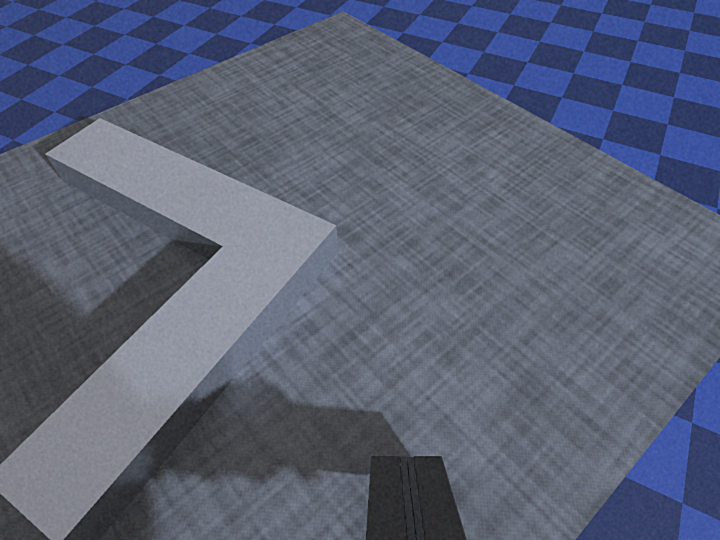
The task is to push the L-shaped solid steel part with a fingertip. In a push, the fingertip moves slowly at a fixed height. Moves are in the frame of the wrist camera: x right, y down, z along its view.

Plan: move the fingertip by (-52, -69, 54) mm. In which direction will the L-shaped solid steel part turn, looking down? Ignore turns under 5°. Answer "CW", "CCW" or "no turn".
CCW
